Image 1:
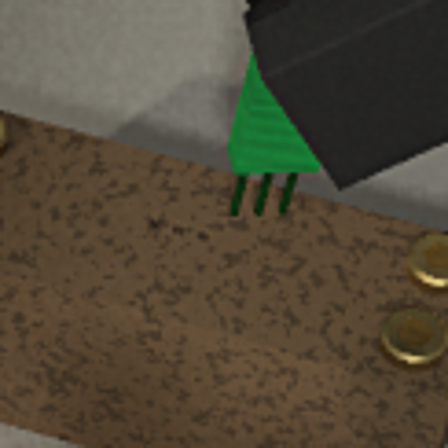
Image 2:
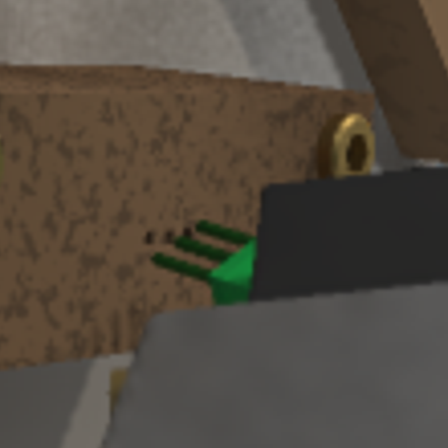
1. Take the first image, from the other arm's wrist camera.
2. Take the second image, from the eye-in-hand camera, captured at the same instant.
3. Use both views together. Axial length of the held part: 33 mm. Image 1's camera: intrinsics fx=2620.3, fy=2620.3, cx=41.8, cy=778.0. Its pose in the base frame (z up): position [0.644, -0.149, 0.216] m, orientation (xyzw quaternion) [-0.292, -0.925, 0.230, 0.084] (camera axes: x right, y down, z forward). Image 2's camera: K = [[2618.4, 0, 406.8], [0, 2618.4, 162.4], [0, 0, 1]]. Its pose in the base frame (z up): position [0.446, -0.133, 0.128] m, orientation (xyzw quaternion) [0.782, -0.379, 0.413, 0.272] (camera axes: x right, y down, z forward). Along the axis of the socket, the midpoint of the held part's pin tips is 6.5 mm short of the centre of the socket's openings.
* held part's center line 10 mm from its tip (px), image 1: (278, 139)
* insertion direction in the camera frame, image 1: [-0.02, 0.47, 0.88]
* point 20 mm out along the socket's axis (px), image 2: (382, 271)
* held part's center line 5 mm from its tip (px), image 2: (226, 258)
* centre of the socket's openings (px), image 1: (180, 228)
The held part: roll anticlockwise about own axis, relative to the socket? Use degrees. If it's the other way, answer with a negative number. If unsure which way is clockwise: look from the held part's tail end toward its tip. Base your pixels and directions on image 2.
28.2
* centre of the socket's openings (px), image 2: (169, 237)
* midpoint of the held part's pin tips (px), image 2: (177, 241)
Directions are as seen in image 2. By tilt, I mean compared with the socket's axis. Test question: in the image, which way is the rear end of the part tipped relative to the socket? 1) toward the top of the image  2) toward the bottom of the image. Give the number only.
2
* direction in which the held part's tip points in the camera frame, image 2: [-0.79, -0.23, 0.57]
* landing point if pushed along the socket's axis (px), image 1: (251, 255)
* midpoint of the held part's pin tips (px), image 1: (257, 213)
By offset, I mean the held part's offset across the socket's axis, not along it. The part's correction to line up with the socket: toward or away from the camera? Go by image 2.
Away
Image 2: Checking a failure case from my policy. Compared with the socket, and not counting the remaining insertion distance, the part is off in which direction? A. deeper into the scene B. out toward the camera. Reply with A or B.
B
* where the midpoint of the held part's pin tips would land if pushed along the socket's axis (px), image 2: (108, 231)
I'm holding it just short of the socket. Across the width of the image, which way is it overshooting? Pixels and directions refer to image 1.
To the right.
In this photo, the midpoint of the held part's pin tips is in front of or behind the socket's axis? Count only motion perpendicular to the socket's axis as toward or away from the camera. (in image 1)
in front
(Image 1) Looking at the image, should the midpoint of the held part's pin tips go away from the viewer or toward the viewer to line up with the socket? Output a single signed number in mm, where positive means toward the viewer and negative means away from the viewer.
-2
